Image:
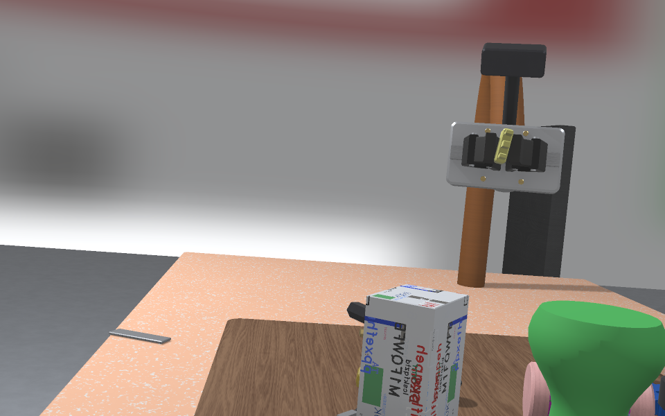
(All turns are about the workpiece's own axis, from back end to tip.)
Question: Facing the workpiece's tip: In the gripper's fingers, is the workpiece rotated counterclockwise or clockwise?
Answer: clockwise
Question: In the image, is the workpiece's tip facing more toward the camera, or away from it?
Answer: toward
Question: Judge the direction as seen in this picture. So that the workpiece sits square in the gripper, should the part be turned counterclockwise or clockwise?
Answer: counterclockwise
